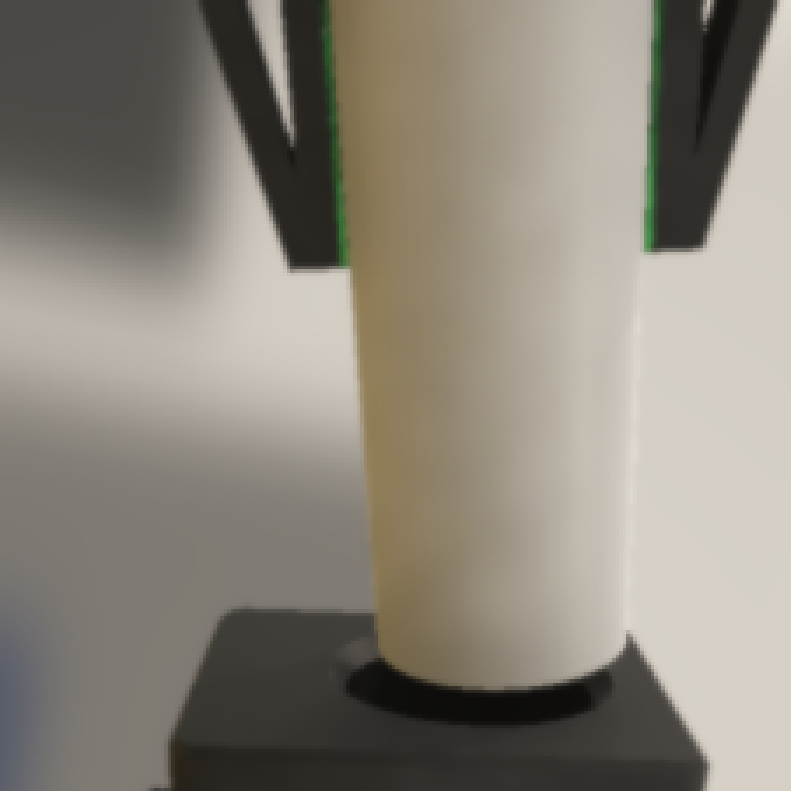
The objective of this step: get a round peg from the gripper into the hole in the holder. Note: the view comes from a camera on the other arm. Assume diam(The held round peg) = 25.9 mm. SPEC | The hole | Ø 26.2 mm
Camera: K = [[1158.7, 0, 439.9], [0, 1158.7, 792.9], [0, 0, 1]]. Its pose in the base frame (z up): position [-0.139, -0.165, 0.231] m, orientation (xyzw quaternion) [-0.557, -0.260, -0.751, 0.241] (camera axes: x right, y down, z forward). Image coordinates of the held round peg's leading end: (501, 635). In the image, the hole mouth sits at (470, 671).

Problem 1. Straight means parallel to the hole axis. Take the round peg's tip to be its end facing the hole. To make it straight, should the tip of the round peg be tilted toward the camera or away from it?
The tip should be tilted 5.1° toward the camera.
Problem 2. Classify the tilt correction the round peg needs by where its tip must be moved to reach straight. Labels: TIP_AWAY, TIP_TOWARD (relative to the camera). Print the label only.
TIP_TOWARD
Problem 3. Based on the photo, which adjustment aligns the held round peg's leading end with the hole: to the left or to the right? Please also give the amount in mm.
Left, 3.0 mm
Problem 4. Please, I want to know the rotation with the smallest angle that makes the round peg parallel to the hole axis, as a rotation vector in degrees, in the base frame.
[3, 6, -4]
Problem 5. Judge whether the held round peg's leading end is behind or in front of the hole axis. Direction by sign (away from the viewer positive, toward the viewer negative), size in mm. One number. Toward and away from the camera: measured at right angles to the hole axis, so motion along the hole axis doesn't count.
0.5
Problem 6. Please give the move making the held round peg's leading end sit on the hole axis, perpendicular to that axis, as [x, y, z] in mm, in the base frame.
[0.5, 0.0, -3.0]
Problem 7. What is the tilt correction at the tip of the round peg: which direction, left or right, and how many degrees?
Left, 5.3°
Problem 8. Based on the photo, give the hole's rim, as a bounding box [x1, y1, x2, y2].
[347, 632, 594, 718]
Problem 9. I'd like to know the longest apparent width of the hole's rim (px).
247 px
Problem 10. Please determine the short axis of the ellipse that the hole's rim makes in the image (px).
84 px
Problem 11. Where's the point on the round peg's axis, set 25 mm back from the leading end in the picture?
(497, 386)
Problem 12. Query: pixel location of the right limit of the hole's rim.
(594, 680)
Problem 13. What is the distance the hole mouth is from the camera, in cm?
12.3 cm
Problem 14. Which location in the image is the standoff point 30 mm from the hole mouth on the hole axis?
(491, 371)
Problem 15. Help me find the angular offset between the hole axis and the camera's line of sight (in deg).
70.3°
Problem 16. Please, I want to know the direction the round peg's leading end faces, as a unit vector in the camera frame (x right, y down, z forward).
[0.04, 0.86, 0.51]
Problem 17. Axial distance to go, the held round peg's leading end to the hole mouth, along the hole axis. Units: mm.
4.0 mm
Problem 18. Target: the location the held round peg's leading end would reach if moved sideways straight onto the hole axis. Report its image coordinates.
(473, 634)
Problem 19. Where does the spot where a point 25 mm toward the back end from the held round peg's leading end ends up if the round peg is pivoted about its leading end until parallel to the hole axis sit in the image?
(522, 383)
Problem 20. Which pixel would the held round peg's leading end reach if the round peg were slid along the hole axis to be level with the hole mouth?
(498, 671)
